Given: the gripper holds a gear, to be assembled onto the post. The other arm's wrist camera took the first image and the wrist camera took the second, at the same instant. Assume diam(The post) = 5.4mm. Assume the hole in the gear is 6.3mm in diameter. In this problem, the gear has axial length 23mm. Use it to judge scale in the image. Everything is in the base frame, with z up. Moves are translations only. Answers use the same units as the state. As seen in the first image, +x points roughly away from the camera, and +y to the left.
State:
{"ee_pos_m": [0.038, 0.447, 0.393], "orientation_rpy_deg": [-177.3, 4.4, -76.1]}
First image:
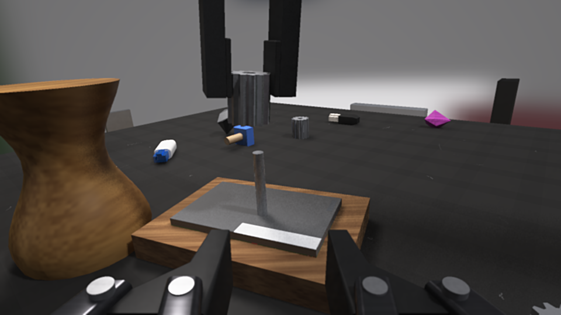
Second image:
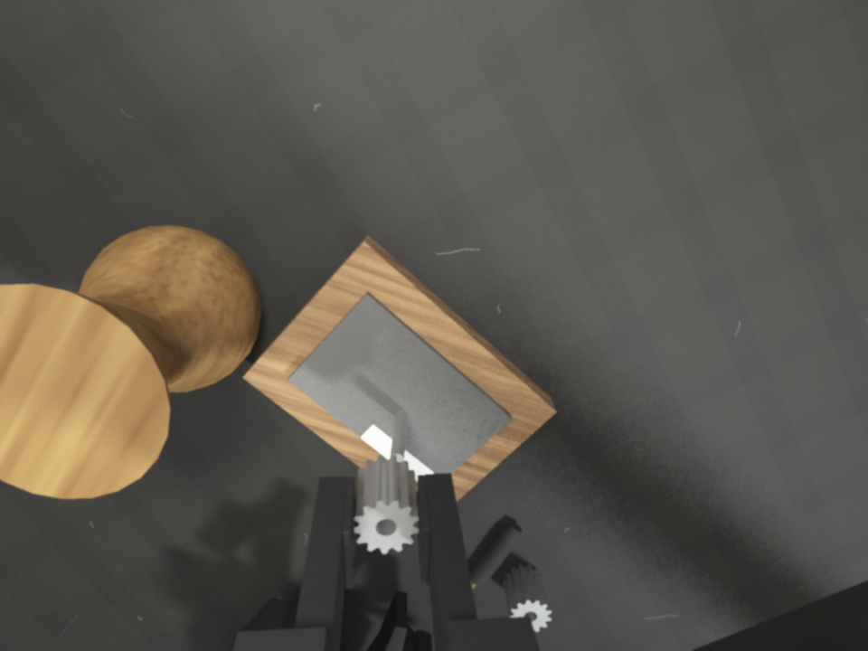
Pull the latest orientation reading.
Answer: [-177.3, 4.4, -76.1]
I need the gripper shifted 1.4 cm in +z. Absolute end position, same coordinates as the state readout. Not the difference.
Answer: [0.038, 0.447, 0.407]
